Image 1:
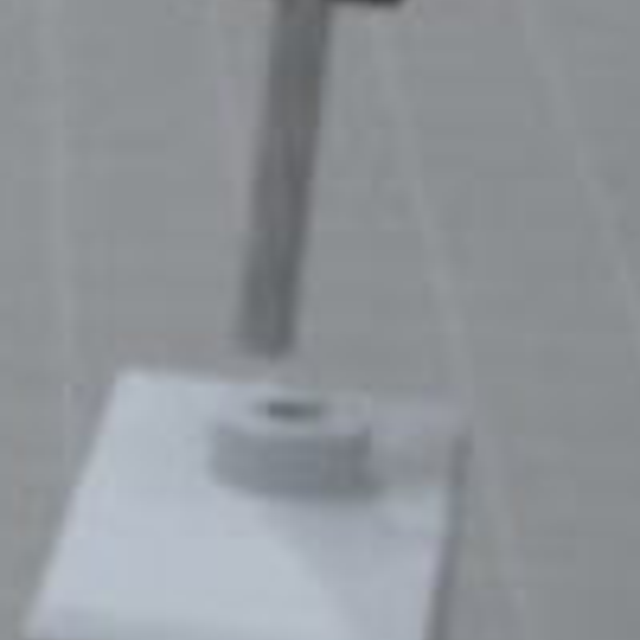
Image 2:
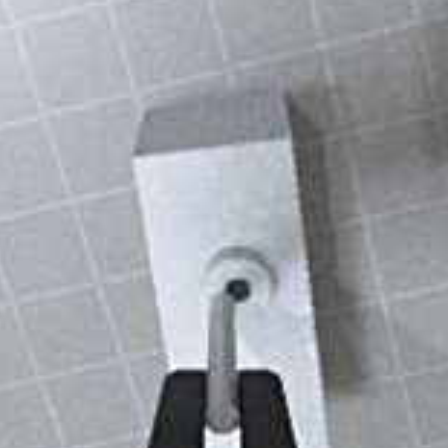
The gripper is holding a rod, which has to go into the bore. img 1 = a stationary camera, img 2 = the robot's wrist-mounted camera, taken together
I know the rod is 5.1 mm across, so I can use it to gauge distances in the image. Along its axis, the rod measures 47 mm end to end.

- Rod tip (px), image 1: (261, 356)
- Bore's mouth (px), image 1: (293, 411)
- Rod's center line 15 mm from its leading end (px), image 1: (282, 183)
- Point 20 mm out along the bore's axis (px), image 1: (315, 185)
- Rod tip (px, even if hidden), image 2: (222, 302)
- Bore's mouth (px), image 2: (238, 290)
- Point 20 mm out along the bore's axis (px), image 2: (239, 343)
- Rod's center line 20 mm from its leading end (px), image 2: (222, 345)
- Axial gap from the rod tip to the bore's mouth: 4.5 mm
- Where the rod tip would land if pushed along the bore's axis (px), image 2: (222, 291)
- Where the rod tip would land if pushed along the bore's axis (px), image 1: (256, 406)
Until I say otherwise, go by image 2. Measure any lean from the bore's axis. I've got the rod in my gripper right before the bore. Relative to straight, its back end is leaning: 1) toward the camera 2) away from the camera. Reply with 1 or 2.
1
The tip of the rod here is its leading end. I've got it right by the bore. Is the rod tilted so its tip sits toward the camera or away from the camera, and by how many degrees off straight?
Tip away from the camera, 7°
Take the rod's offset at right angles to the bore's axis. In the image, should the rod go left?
No
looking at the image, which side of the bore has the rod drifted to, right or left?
left
